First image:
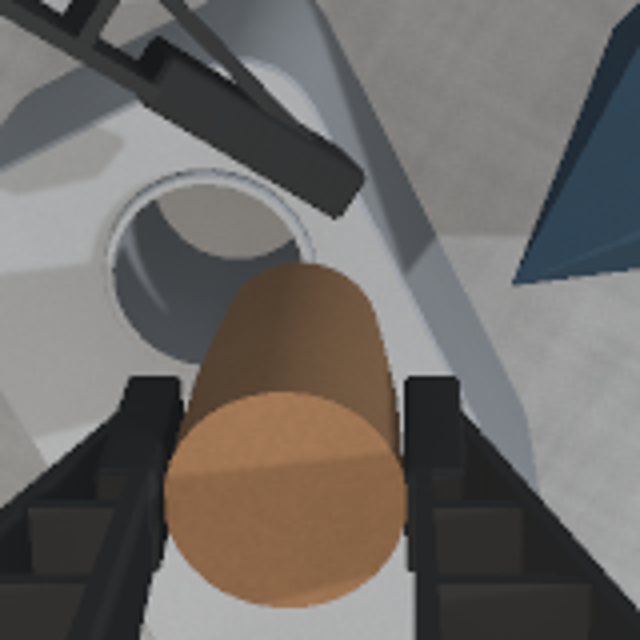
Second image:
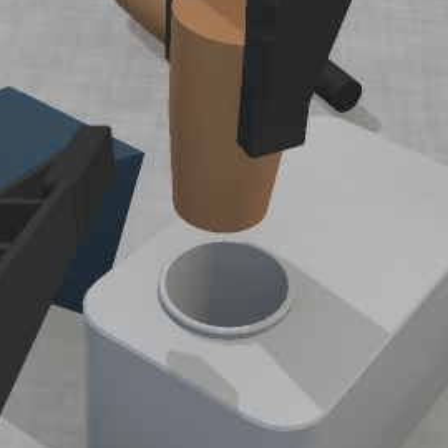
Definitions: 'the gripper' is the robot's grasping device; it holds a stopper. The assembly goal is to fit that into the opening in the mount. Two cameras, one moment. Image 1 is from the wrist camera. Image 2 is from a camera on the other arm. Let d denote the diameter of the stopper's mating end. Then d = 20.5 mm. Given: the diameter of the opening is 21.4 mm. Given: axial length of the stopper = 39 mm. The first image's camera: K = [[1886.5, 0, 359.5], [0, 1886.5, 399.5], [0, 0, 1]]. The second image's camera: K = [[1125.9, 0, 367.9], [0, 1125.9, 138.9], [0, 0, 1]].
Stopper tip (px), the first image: (301, 335)
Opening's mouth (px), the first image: (208, 276)
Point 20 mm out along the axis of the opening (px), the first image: (191, 340)
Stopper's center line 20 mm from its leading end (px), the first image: (294, 413)
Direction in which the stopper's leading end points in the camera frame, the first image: [0.01, -0.42, 0.91]
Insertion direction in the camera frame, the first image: [0.02, -0.38, 0.92]
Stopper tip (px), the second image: (220, 202)
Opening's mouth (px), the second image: (227, 282)
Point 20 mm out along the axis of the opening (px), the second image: (234, 193)
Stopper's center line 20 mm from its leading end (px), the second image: (230, 109)
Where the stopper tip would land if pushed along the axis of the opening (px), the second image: (218, 239)
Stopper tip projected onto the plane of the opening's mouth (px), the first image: (305, 307)
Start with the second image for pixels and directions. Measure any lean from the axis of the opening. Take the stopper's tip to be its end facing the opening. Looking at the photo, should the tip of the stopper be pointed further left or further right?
It should be pointed further right.
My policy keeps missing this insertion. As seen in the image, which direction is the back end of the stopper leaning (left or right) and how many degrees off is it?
Right, 2 degrees
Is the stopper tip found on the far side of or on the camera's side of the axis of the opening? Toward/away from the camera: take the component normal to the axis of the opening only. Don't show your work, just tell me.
Far side
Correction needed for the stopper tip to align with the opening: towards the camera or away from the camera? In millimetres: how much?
11.1 mm towards
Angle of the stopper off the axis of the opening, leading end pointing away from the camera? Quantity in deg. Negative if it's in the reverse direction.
-1
